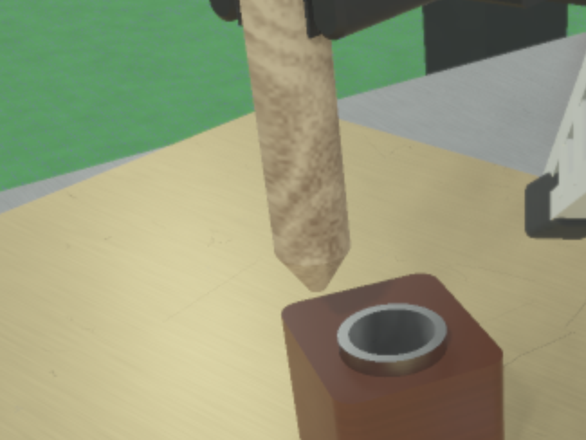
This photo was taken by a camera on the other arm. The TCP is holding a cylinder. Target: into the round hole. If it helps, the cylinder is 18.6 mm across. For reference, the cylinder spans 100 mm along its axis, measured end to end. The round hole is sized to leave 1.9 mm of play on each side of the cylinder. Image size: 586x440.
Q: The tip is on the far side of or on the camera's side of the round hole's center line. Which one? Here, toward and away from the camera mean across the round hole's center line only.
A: far side
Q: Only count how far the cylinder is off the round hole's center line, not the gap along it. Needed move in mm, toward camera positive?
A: 5.2 mm
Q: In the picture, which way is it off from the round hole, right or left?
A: left
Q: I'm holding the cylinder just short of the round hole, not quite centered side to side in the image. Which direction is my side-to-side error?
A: Leftward.
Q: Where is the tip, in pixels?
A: (317, 288)
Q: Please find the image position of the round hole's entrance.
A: (392, 331)
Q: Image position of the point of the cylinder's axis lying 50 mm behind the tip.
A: (294, 93)
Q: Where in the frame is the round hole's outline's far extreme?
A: (388, 309)
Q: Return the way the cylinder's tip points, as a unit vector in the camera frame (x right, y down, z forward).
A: [0.00, 0.84, 0.54]
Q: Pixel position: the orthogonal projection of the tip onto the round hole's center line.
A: (388, 291)
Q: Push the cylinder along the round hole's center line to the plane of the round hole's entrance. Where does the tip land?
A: (322, 327)
